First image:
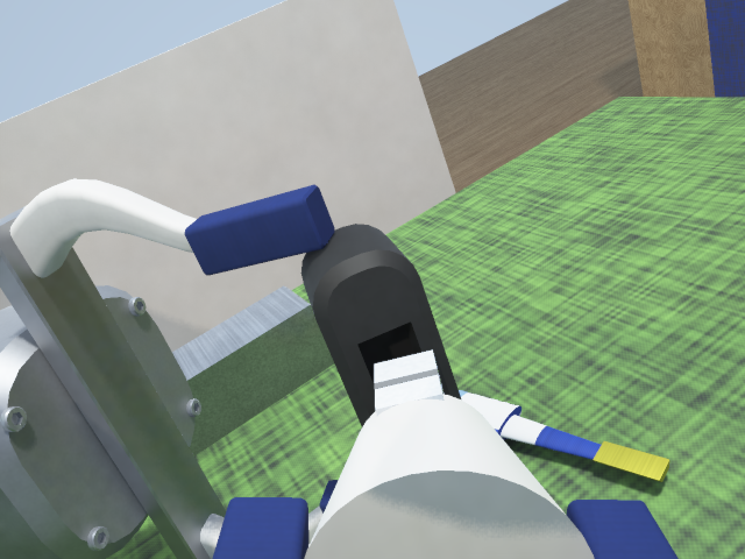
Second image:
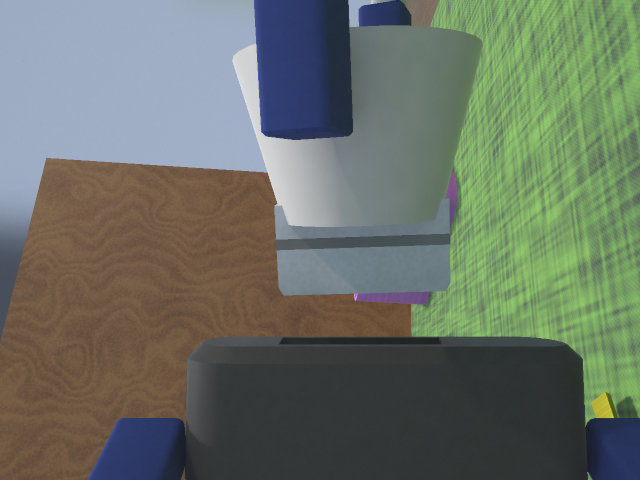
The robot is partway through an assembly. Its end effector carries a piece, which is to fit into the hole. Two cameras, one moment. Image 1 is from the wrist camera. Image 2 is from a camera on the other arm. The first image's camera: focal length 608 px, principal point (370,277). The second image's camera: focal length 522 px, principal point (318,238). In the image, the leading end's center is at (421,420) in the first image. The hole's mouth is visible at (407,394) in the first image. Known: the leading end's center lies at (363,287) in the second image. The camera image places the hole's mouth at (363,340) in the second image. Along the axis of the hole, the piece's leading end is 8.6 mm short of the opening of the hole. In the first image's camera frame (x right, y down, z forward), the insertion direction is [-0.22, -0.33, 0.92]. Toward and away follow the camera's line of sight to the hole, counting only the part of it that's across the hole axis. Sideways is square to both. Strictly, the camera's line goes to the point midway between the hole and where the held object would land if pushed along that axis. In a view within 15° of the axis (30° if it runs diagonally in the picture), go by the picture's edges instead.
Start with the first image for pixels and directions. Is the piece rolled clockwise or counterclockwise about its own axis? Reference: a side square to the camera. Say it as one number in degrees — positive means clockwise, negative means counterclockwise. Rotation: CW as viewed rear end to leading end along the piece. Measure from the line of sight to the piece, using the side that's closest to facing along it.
-6
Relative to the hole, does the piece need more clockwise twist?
No.
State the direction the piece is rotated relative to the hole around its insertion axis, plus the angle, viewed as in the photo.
clockwise, 4°
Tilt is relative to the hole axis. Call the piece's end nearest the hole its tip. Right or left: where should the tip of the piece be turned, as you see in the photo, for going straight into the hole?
left
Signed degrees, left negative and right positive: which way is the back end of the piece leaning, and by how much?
-11°
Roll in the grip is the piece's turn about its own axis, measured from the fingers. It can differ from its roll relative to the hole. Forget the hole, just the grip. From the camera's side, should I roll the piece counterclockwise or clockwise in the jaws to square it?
clockwise
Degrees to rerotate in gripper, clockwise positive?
+16°
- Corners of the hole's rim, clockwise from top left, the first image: (357,344), (410,321), (453,439), (404,460)
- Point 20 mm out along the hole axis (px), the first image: (444,461)
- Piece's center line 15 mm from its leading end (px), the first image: (430,481)
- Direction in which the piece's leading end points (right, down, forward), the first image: [-0.01, -0.36, 0.93]
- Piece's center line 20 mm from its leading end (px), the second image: (359,161)
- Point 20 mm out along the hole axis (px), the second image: (362,216)
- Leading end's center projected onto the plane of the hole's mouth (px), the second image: (363,340)
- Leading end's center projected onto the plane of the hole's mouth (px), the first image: (407,394)
